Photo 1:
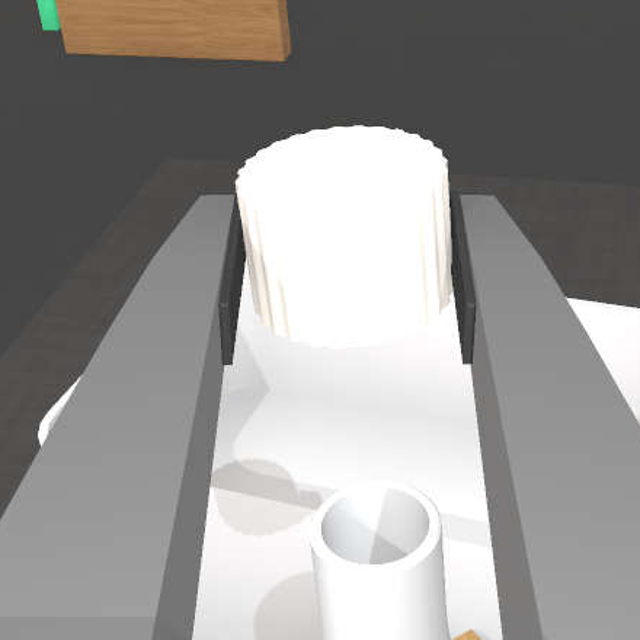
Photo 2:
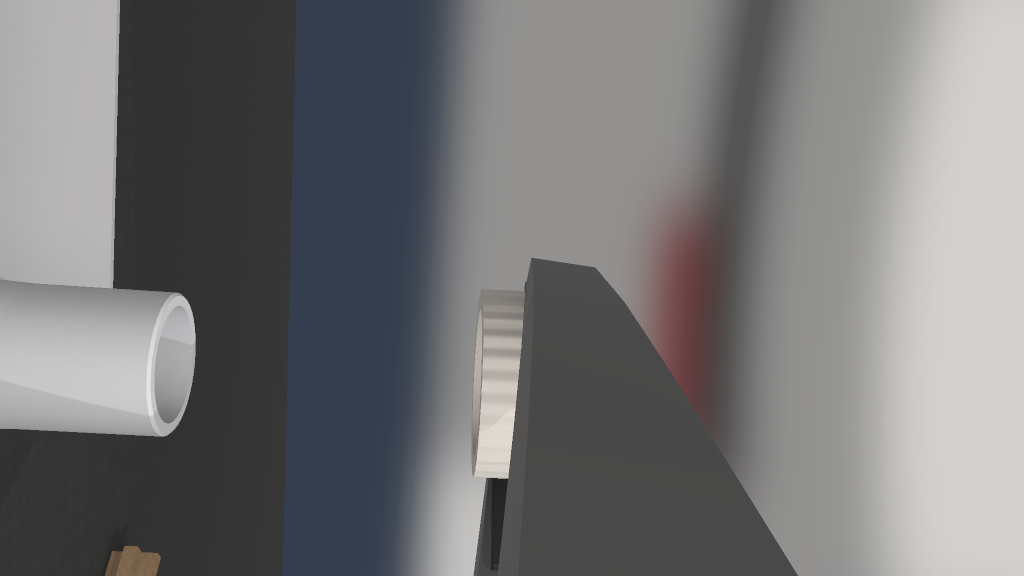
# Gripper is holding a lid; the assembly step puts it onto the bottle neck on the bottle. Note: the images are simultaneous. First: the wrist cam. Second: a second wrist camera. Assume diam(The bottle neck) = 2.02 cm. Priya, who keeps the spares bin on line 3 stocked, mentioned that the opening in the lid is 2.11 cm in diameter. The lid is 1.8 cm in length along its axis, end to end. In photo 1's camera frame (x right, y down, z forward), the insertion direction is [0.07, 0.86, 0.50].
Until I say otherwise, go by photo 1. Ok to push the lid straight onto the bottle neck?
Yes. It's lined up and straight, so guide it straight on.
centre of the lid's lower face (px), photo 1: [353, 289]
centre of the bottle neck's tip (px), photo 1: [375, 524]
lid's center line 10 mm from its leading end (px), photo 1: [346, 225]
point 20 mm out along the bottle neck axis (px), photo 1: [365, 421]
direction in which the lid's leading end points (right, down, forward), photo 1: [0.08, 0.87, 0.49]
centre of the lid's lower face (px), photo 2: [477, 381]
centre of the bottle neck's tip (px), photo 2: [174, 364]
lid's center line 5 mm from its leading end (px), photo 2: [511, 383]
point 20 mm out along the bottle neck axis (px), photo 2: [318, 372]
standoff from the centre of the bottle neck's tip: 42.6 mm
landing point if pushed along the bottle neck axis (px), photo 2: [174, 364]
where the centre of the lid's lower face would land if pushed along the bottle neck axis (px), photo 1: [375, 524]
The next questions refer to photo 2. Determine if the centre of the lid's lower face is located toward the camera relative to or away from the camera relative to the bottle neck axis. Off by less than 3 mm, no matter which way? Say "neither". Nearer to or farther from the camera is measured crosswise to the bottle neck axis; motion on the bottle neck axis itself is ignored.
neither
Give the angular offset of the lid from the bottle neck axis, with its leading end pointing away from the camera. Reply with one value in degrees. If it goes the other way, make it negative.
0
